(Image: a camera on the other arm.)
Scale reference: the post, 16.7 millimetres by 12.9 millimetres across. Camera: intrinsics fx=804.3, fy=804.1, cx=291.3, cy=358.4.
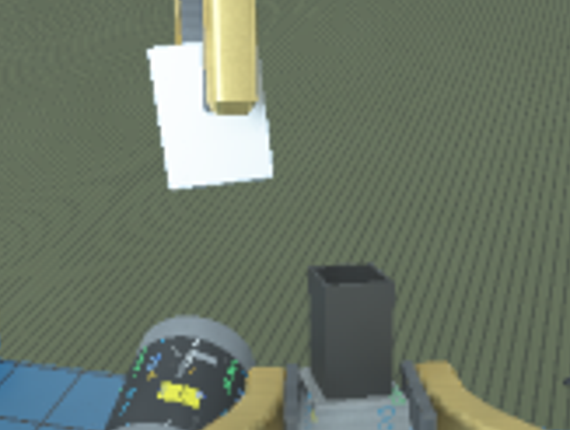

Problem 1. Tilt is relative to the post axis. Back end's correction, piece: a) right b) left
a

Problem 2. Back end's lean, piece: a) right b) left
b

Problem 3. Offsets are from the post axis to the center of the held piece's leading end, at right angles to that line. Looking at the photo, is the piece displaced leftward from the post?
Yes
